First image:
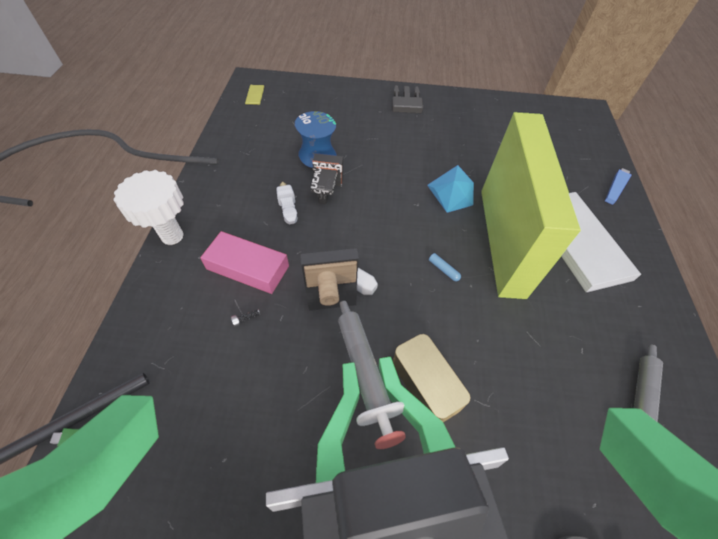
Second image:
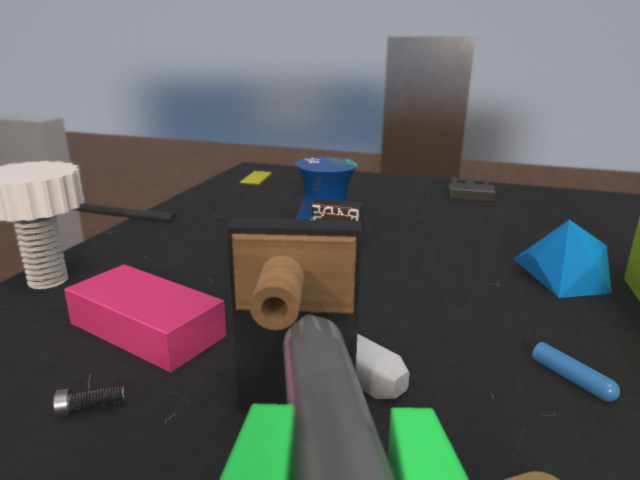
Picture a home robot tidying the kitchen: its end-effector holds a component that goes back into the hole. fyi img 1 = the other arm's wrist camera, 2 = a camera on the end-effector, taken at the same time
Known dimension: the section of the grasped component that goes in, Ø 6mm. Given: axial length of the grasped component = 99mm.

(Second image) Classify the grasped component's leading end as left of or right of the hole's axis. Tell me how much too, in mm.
Right, 9.7 mm

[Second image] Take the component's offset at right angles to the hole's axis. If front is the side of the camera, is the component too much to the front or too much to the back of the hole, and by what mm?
Too much to the back, 1.6 mm.

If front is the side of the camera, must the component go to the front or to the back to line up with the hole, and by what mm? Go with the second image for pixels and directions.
To the front, 1.6 mm.

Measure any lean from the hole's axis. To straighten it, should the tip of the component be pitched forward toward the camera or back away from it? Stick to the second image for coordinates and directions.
The tip should be pitched forward toward the camera.

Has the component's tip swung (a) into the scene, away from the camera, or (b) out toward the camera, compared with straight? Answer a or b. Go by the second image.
a

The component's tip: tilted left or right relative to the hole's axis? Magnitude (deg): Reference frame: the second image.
Left, 6°

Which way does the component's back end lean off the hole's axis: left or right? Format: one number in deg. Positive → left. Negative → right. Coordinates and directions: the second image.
-6

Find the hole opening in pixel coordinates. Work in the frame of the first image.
(329, 300)

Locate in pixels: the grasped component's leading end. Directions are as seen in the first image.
(343, 303)

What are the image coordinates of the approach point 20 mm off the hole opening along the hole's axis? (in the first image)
(332, 326)

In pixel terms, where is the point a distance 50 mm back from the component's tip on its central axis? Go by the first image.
(364, 364)

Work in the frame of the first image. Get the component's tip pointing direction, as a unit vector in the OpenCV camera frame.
[-0.29, -0.70, 0.66]

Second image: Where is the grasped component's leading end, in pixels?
(308, 323)

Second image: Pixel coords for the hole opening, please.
(274, 308)

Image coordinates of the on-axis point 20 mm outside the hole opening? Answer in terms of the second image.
(263, 352)

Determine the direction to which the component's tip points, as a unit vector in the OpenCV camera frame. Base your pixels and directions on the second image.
[-0.10, -0.19, 0.98]

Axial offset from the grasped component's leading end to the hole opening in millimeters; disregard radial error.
1.6 mm

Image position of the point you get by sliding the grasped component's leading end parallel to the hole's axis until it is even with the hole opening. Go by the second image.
(309, 320)

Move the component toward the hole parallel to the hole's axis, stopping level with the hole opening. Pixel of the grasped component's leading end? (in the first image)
(342, 301)
